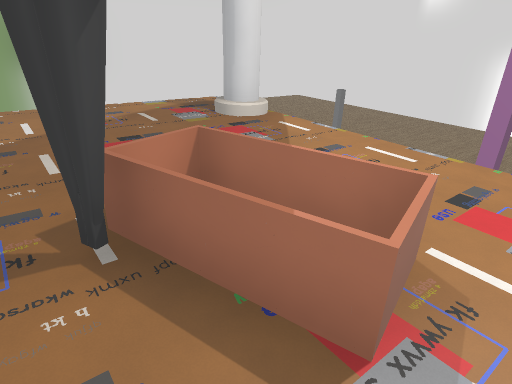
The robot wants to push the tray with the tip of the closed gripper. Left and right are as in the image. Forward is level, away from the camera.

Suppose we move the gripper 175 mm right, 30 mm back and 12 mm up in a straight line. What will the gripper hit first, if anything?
The tray
